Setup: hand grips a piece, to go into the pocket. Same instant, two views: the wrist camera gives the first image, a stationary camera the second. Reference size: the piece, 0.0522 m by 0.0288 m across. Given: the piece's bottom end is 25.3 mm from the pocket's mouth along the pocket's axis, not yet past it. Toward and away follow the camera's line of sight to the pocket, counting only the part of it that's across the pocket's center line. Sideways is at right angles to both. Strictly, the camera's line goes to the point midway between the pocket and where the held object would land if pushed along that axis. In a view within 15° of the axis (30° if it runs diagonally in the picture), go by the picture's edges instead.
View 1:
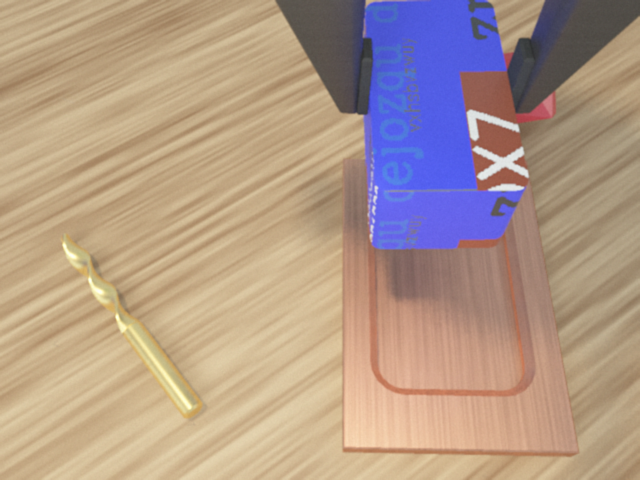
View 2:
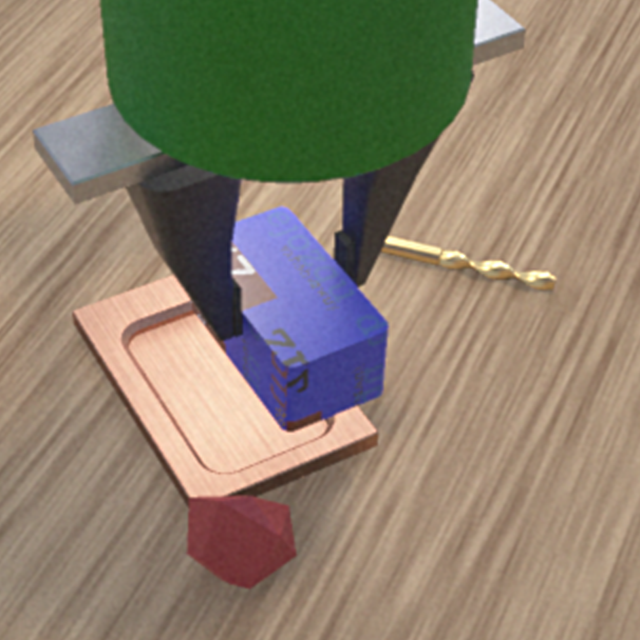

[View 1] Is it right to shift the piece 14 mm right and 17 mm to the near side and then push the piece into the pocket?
Yes. It's already straight, so go ahead.
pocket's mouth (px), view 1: (444, 274)
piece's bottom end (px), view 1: (425, 152)
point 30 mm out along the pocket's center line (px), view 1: (469, 214)
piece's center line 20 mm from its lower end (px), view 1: (437, 94)
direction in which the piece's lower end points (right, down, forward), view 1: [0.02, 0.49, 0.87]
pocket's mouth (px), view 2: (225, 376)
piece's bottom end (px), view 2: (284, 347)
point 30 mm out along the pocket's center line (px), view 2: (222, 295)
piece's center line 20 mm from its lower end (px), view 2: (286, 289)
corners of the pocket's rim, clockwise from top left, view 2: (120, 331), (234, 289), (336, 424), (214, 475)
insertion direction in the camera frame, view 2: [0.00, 0.75, 0.66]
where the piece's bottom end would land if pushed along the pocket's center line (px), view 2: (284, 415)
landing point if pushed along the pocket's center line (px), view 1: (411, 208)
